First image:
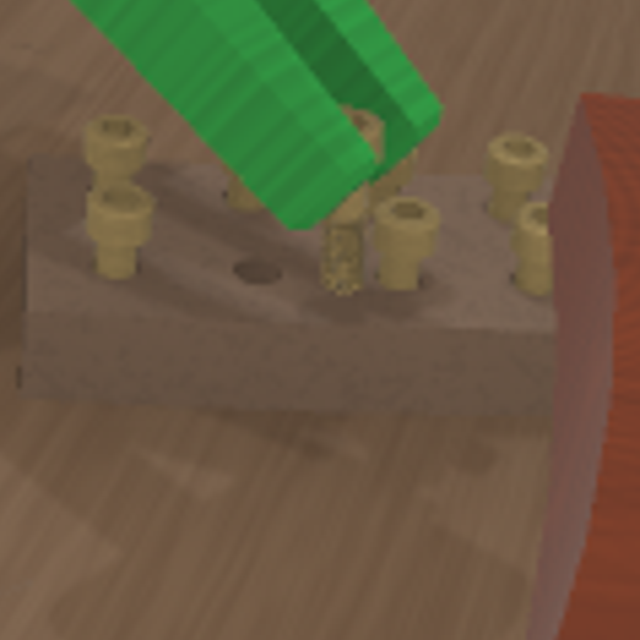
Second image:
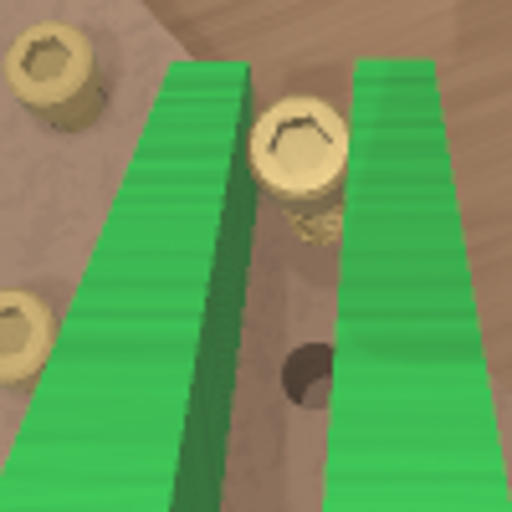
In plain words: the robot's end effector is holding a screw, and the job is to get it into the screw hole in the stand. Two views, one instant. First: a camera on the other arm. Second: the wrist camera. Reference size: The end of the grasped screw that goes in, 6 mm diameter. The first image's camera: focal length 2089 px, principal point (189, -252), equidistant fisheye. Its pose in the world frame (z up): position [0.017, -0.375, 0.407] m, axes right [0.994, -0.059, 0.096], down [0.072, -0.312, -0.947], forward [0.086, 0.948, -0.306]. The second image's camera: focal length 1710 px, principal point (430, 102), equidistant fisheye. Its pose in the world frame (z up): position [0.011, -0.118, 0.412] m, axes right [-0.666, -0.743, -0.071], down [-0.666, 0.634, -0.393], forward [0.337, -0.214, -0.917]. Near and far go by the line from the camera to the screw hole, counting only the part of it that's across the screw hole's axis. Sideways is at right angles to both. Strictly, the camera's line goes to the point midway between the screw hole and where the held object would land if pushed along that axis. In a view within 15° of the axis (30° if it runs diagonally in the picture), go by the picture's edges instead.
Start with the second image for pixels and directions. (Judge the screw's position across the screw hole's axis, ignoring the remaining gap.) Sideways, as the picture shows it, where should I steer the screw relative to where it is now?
Further left
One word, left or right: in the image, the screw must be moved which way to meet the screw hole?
left
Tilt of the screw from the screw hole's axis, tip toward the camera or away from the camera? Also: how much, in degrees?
away, 6 degrees
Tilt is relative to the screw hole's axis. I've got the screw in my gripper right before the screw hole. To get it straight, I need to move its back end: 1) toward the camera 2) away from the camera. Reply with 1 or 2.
2
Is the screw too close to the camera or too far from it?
Too far
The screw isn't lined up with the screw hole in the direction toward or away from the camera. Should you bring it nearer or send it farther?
Nearer
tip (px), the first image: (343, 281)
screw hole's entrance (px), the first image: (257, 272)
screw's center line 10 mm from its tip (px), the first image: (345, 217)
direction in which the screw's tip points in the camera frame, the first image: [0.01, 0.95, 0.30]
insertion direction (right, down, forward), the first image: [-0.10, 0.95, 0.31]
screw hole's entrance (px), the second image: (315, 375)
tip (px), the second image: (319, 217)
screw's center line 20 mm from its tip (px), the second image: (303, 159)
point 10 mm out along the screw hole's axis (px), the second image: (301, 349)
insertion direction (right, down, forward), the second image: [0.07, 0.39, 0.92]
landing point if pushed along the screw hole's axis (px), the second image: (327, 235)
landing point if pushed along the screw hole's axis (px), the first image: (338, 315)
